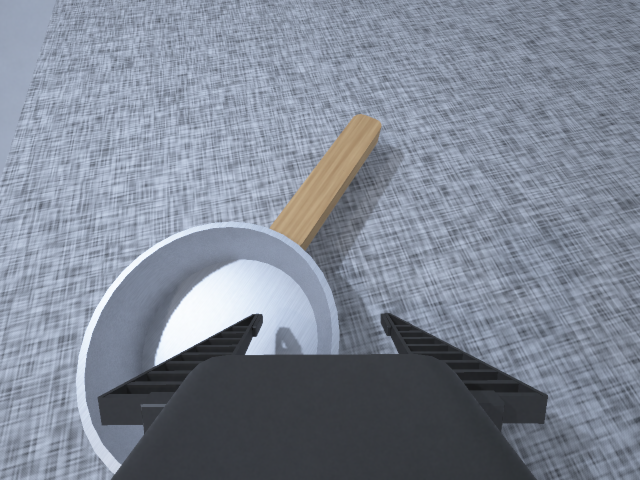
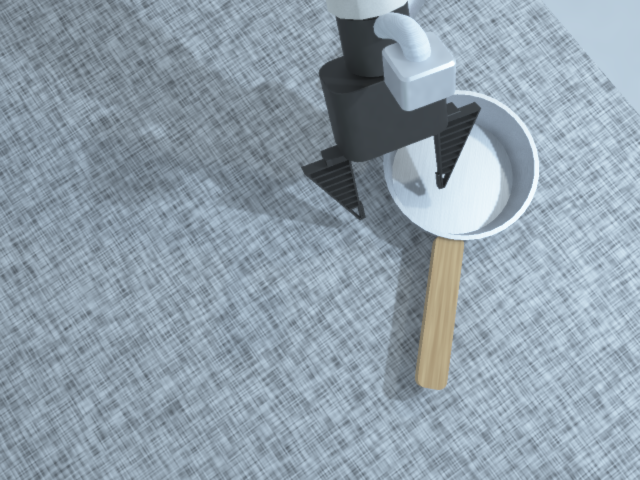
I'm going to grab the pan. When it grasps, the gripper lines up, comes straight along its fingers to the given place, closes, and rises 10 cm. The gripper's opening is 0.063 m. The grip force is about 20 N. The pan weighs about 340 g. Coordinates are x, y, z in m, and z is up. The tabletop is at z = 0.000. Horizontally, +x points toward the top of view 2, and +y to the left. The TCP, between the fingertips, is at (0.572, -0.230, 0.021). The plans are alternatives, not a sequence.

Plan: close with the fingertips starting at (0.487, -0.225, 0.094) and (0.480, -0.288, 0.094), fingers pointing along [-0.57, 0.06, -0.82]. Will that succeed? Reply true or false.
false

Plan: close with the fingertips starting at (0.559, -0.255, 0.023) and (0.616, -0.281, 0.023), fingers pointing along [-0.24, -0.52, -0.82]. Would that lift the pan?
No

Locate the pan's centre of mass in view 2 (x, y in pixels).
(453, 184)

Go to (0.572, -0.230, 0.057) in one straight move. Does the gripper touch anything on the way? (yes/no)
no

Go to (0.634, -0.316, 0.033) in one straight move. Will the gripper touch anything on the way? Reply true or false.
true
